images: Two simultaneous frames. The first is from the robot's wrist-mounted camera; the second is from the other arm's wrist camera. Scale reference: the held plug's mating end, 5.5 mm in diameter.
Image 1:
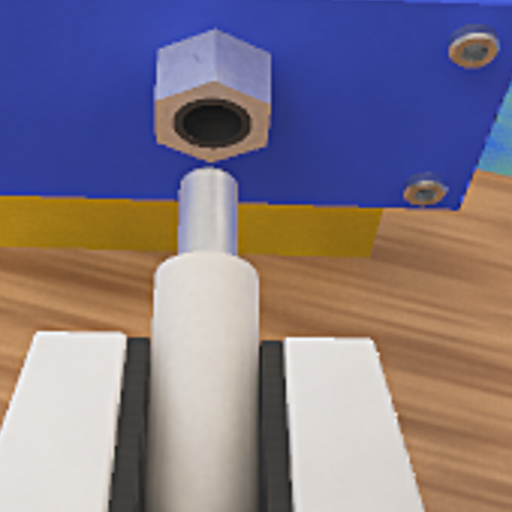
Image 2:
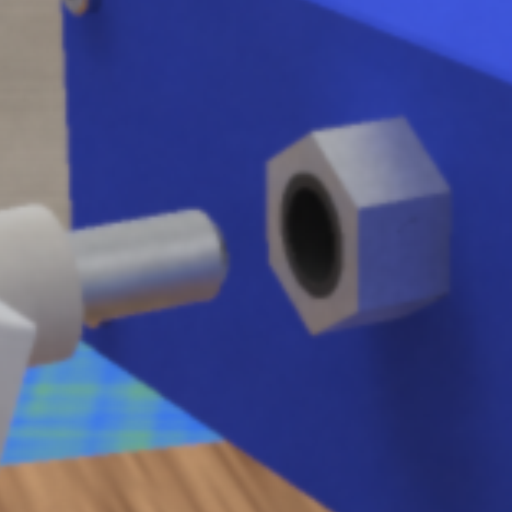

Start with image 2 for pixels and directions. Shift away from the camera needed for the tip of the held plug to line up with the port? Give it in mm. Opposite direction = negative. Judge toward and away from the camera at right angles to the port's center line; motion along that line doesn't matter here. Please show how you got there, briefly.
Image 2: tip at (213, 252), port at (311, 235)
Image 1: tip at (209, 179), port at (212, 123)
Let g be the gap along the axis, d the offset away from image 2's camera, and s the offset downward in image 2
s ≈ -0.1 mm
In image 2 it looks 6.1 mm out along the axis: 0.88 g + 0.47 d = 6.1
In image 1 it looks -0.2 mm across the axis (right is positive): -0.94 d + 0.33 s = -0.2
Solving: g = 6.8 mm, d = 0.2 mm
Final answer: -0.2
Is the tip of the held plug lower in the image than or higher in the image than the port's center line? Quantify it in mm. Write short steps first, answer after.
Tip at (213, 252), port at (311, 235)
Gap along the axis ≈ 6.8 mm
Pushed straight in, it lands at (310, 234)
Its miss has a component of 1.5 px up in the image
Scale that way ≈ 16.4 px/mm
Offset = 1.5 / 16.4 = 0.1 mm
Final answer: Higher, 0.1 mm
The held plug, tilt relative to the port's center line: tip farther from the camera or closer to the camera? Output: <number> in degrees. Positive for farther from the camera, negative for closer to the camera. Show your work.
If it were straight, the held plug would be seen about 64° from end-on
It's seen about 64° from end-on
Its back end leans 64 - 64 = 0°
Final answer: 0
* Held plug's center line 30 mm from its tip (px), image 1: (201, 481)
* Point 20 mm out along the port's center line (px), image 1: (208, 300)
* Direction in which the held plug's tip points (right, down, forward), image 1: [0.01, -0.85, 0.52]
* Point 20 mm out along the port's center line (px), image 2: (16, 291)
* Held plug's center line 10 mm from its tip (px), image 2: (64, 280)
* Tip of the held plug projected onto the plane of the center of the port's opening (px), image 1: (210, 123)
